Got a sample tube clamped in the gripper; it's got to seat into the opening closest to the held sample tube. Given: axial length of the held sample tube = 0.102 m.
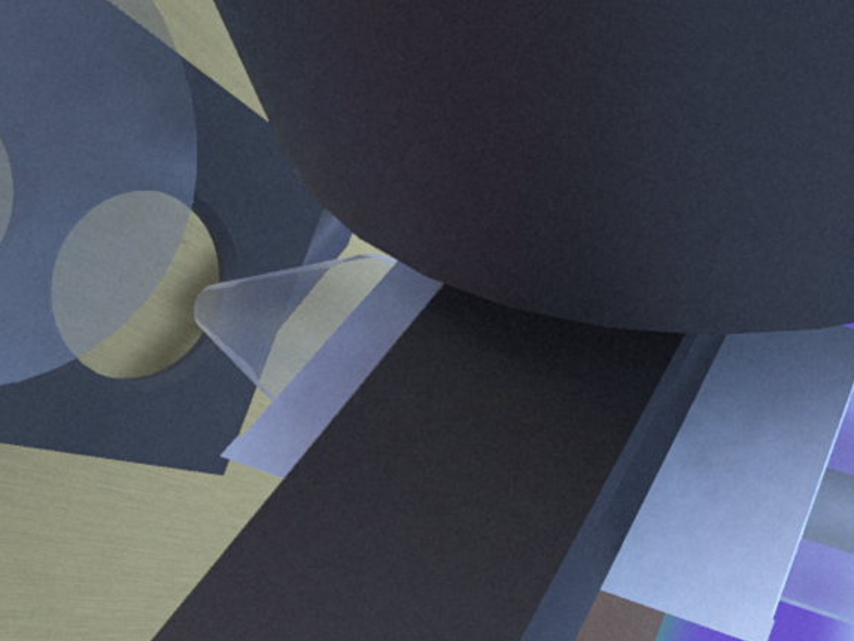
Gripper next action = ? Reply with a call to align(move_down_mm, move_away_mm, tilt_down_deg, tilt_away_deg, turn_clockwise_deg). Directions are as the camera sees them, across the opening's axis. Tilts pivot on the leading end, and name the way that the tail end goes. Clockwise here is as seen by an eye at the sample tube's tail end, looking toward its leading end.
align(0.1, 0.1, 0, 0, 0)
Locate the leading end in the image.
[213, 307]
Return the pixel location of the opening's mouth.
[154, 290]
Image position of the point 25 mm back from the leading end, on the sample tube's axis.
[367, 354]
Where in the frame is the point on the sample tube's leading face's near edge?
[194, 302]
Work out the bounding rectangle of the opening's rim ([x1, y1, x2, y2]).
[58, 192, 231, 382]
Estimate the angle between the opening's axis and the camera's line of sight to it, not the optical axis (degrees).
43
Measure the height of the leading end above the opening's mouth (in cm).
1.04
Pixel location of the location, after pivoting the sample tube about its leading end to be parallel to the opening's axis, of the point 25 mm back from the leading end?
[366, 354]
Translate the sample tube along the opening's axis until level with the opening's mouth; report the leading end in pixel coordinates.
[154, 289]
